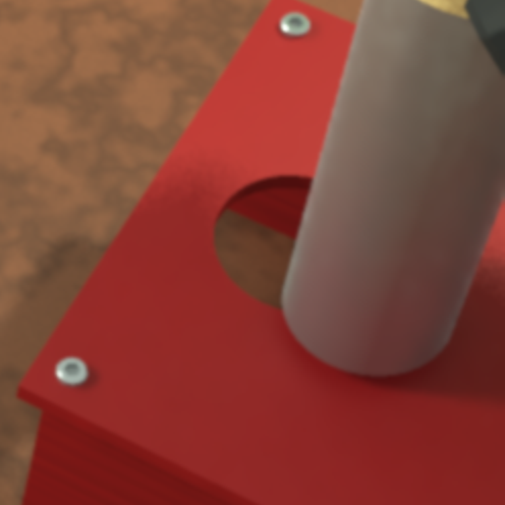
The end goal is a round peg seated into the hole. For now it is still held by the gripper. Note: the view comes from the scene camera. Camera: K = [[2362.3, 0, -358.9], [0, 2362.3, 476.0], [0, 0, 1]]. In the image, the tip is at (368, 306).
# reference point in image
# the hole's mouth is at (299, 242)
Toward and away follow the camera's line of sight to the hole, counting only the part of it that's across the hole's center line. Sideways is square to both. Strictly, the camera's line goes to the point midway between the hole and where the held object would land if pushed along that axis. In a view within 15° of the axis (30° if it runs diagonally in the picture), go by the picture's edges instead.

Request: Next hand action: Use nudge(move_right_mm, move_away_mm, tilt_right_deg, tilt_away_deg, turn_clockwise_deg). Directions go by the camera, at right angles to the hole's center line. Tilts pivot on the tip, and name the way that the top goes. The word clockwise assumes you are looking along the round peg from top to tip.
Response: nudge(-12.1, 8.5, 2, -1, 0)
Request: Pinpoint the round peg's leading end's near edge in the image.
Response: (344, 370)
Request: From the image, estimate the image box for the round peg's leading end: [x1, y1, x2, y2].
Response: [282, 240, 454, 374]
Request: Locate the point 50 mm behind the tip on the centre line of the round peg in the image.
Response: (448, 66)
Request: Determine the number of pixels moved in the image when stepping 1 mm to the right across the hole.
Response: 7.1
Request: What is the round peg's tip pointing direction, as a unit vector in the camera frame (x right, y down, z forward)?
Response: [0.06, 0.53, 0.84]
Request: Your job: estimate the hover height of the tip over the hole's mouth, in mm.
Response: 2 mm
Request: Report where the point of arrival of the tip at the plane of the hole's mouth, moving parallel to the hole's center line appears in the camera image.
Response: (364, 315)
